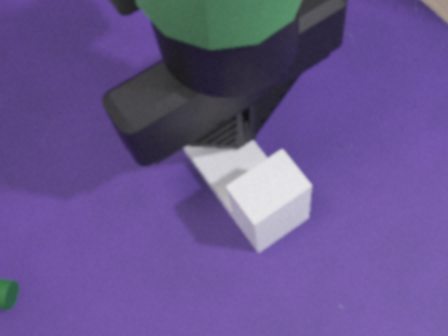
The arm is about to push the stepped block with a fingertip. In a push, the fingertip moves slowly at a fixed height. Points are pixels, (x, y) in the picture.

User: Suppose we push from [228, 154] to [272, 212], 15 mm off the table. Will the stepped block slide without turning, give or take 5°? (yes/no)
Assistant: yes
